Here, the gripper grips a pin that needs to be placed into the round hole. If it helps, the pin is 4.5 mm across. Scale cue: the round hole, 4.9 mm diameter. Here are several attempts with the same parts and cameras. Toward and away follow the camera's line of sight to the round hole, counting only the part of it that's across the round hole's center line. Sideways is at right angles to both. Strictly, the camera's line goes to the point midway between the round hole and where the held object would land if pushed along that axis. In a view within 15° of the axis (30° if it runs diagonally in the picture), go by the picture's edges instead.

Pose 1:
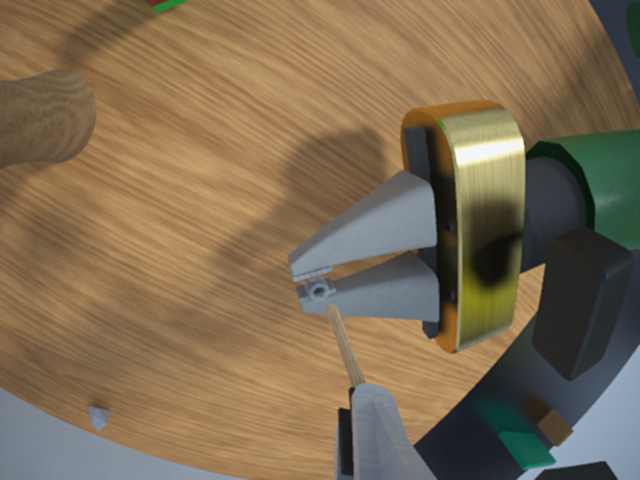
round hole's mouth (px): [319, 292]

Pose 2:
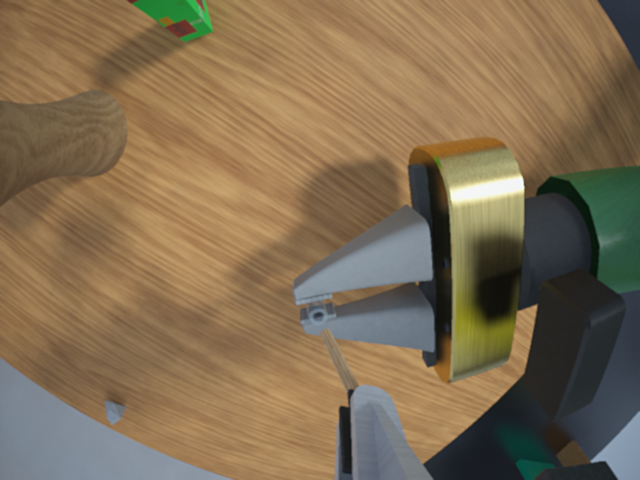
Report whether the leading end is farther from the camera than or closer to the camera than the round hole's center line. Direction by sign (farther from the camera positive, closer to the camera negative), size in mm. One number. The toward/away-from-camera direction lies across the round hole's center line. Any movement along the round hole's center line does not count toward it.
-2
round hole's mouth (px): [318, 317]
